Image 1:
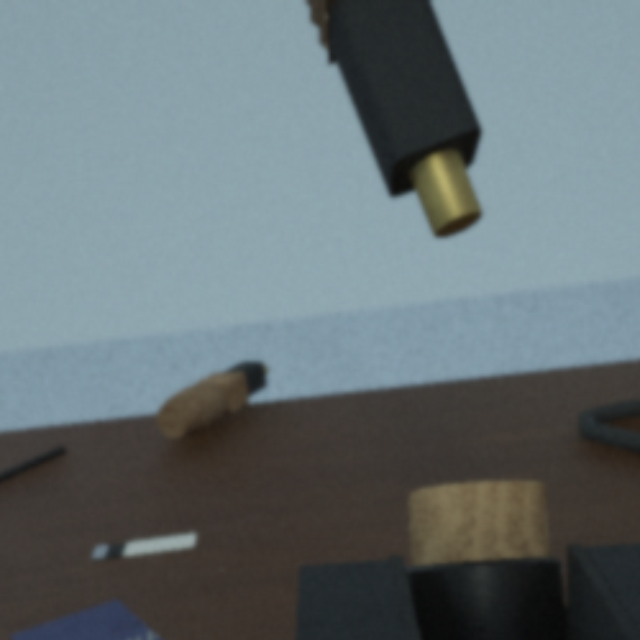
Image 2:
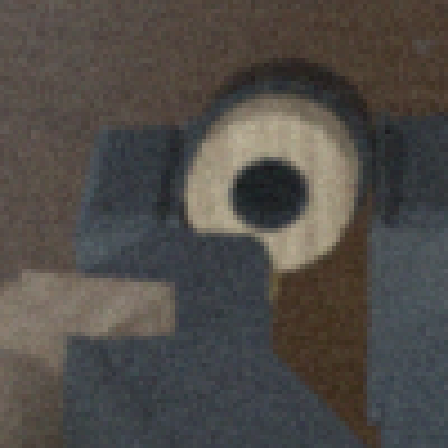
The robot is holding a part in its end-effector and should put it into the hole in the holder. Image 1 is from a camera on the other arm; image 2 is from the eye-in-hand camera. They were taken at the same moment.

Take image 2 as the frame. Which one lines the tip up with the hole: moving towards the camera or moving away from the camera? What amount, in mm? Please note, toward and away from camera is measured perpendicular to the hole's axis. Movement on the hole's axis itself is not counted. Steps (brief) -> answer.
Image 2: tip at [243, 274], hole at [269, 194]
Image 1: tip at [458, 225], hole at [476, 489]
Let g be the gap along the axis, d the offset away from image 2's camera, and s the offset to the right in image 2
s ≈ -0.2 mm
In image 2 it looks 7.7 mm out along the axis: 0.27 g + 0.96 d = 7.7
In image 1 it looks 34.3 mm out along the axis: 1.0 g + 0.09 d + 0.01 s = 34.3
Solving: g = 34.5 mm, d = -1.7 mm
=> away, 1.7 mm

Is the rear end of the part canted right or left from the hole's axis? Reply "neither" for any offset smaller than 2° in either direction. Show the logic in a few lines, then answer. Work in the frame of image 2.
Tip at [243, 274]
30 mm back along its center line: [96, 375]
If it were straight, that would be at [210, 385]
The difference has a component of 113.3 px left
At about 12.51 px/mm, that's 113.3 / 12.51 = 9.1 mm
Its rear end leans asin(9.1 / 30) = 18° that way, so its tip points right
=> left

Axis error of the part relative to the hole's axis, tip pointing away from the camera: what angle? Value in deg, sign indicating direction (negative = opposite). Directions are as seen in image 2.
-5
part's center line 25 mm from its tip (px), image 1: [387, 46]
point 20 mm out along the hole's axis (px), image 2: [253, 246]
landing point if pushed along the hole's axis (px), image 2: [271, 180]
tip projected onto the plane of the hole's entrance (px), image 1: [476, 490]
